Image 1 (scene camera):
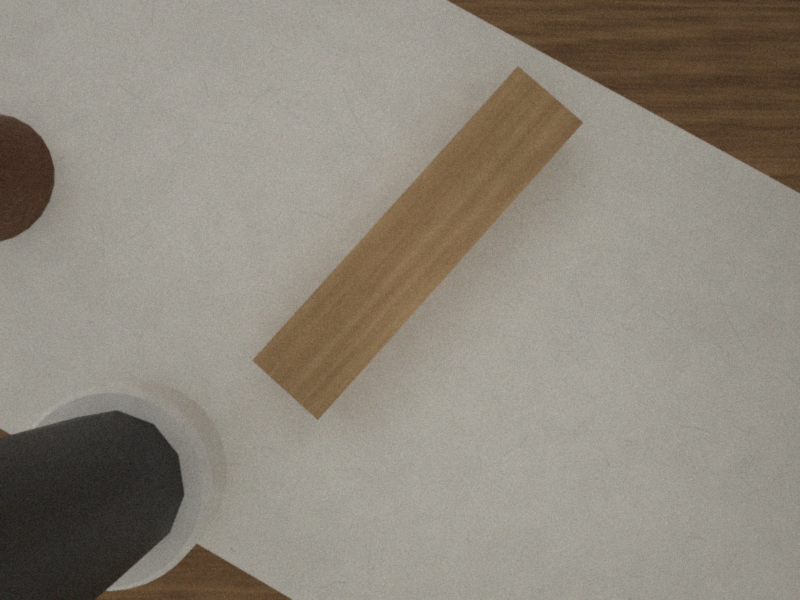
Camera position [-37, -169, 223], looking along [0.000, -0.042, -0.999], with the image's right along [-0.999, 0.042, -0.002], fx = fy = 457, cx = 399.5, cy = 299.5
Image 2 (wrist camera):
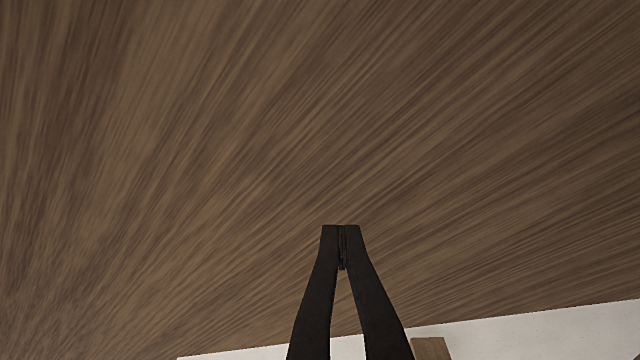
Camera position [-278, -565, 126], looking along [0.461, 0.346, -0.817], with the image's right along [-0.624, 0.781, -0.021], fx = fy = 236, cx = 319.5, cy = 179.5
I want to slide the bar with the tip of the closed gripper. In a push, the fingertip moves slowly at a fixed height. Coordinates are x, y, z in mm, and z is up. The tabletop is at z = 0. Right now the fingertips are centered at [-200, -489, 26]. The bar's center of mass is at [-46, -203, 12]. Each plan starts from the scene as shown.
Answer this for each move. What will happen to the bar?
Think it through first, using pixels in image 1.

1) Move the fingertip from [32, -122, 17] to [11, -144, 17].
Center of mass: [418, 244]
Path: [250, 430] to [296, 379]
The line of the push goes through the center of mass.
That leaves almost no lever to turn it.
Answer: It slides along with almost no turn.

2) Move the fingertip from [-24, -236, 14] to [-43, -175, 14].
Center of mass: [418, 244]
Path: [366, 173] to [413, 303]
Looking along the push, its line passes 12 mm right of the center of mass.
Pushing on the right turns it counterclockwise.
Answer: It slides, and turns counterclockwise by about 15° (seen from above).

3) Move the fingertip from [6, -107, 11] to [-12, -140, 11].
Center of mass: [418, 244]
Path: [312, 457] to [349, 383]
The line of the push goes through the center of mass.
That leaves almost no lever to turn it.
Answer: It slides along with almost no turn.
